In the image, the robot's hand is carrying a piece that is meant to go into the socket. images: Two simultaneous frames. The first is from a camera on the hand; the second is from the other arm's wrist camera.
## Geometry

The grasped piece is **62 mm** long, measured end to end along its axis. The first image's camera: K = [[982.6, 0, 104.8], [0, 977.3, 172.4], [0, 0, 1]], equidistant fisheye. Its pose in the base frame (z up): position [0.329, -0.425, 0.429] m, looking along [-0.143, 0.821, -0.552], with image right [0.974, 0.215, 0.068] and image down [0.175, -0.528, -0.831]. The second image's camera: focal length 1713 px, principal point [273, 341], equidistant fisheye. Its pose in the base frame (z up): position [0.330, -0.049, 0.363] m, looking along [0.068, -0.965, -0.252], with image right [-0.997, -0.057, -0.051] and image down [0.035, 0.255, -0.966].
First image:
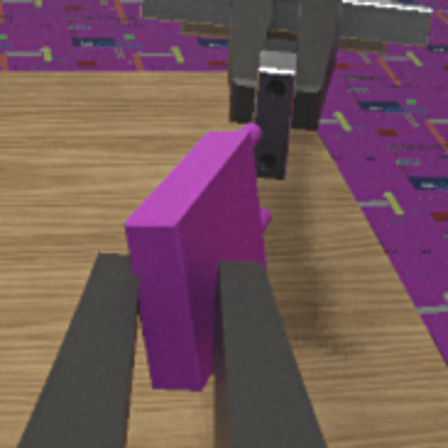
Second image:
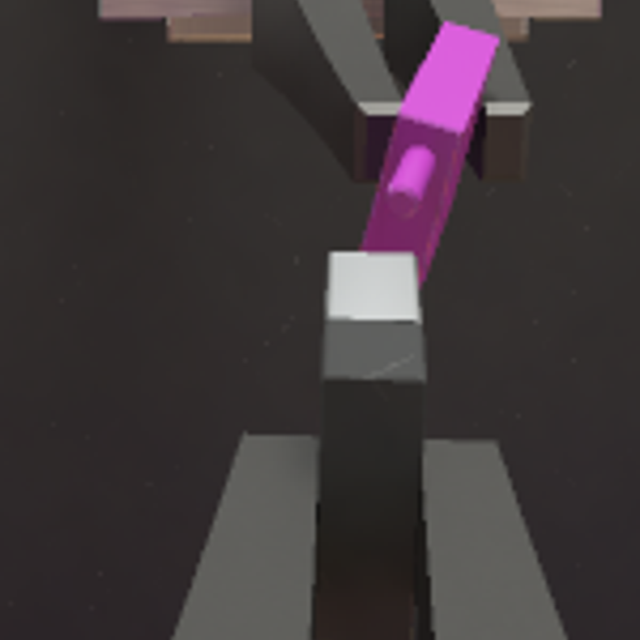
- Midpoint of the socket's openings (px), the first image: [271, 126]
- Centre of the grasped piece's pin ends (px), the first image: [257, 174]
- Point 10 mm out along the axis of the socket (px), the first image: [270, 140]
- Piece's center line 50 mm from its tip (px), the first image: [187, 277]
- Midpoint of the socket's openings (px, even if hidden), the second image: [367, 375]
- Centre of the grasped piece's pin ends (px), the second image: [381, 273]
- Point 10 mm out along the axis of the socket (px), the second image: [367, 335]
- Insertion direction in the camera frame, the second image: [-0.05, 0.42, -0.91]
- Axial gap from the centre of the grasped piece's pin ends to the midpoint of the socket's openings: 29.4 mm
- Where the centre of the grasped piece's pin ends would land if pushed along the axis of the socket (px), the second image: [384, 381]
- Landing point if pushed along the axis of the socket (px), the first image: [264, 128]
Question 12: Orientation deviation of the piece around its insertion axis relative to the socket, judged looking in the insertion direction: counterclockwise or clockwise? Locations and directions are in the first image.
counterclockwise
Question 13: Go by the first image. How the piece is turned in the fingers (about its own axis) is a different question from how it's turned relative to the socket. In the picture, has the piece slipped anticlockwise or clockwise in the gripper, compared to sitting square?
anticlockwise
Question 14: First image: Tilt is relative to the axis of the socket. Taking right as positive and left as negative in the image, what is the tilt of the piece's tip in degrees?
10°
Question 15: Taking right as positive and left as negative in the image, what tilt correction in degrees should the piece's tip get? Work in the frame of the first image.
-10°
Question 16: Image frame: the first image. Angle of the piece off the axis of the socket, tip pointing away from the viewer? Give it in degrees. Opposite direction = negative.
0
